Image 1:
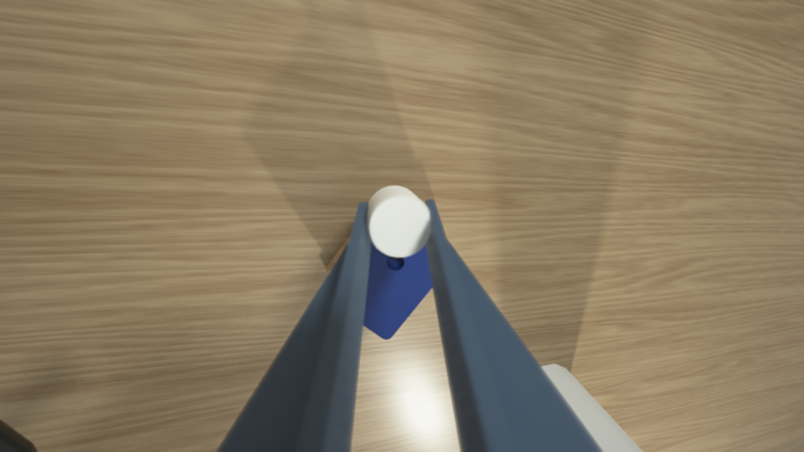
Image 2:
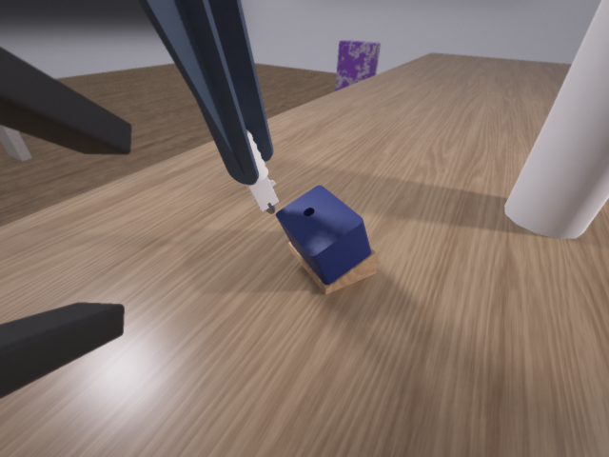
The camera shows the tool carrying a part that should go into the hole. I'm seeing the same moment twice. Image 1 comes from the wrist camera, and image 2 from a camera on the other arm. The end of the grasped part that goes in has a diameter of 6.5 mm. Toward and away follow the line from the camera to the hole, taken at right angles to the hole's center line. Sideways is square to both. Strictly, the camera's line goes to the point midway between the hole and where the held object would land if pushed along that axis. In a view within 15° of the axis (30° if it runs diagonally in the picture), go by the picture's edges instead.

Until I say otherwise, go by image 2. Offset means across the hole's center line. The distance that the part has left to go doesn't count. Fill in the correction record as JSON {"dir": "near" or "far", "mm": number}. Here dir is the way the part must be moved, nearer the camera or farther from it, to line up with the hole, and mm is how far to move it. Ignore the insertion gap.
{"dir": "near", "mm": 14.9}
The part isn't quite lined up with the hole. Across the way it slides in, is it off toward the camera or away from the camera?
away
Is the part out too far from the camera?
Yes
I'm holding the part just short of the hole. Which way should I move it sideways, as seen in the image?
Right.
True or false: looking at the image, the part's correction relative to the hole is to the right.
True
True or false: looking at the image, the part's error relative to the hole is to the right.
False
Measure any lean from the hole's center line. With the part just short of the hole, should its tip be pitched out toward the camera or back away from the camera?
Back away from the camera
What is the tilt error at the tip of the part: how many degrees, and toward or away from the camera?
4° toward the camera
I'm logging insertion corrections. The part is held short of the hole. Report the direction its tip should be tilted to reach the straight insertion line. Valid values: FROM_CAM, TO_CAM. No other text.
FROM_CAM
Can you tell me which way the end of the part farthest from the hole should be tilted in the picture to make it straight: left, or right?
Left
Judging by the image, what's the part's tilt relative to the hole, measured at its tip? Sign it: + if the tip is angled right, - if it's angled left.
-2°
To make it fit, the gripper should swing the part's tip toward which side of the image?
Right
